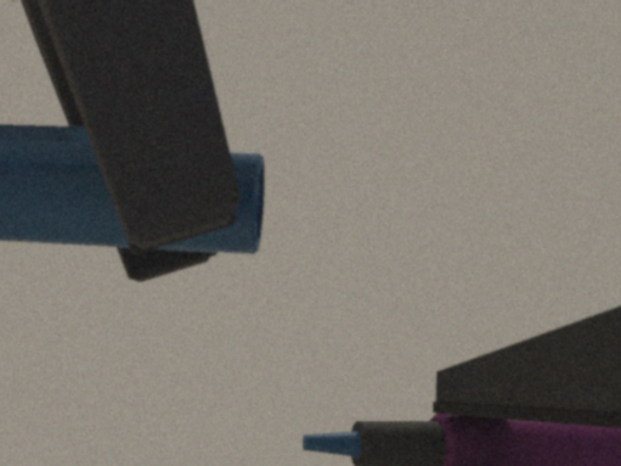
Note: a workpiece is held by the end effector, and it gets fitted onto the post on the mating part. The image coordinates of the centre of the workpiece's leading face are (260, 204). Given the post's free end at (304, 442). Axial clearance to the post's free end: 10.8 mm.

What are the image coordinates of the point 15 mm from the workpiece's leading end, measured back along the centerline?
(117, 198)
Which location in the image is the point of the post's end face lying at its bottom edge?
(303, 450)
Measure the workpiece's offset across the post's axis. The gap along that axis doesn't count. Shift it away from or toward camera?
Away
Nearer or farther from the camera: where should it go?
farther
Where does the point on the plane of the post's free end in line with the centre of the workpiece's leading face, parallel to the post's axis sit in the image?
(363, 212)
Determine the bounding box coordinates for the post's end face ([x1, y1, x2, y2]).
[302, 434, 306, 450]
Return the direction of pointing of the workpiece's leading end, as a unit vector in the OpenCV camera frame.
[0.99, 0.08, -0.15]
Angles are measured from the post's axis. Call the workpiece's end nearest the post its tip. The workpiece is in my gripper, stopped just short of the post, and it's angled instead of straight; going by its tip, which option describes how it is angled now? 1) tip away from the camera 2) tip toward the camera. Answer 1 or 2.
2
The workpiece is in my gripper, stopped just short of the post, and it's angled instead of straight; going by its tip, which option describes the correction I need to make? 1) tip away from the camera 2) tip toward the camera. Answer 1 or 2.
1
